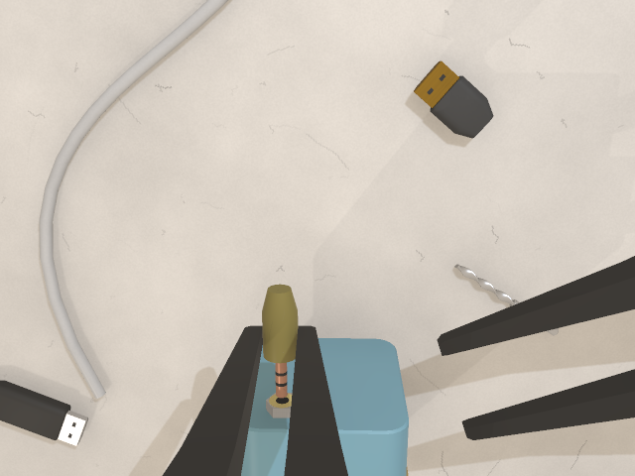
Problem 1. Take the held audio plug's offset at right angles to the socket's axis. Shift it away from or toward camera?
Away
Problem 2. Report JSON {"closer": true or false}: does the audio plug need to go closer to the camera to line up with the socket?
{"closer": false}
